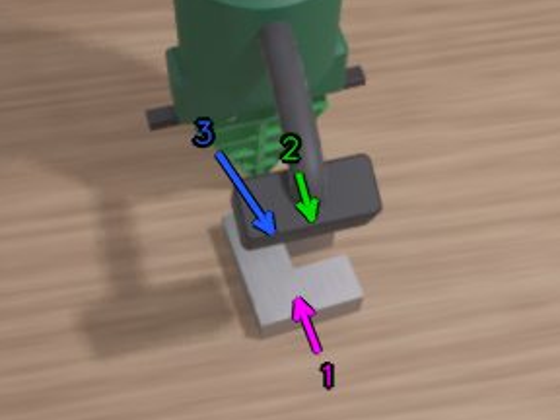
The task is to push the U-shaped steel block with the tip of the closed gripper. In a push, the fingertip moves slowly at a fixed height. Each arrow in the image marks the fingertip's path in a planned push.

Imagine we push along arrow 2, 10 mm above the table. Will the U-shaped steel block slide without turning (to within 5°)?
No.

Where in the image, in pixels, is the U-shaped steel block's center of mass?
(287, 264)

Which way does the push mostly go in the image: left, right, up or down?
down

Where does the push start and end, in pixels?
From (298, 175) to (311, 218)
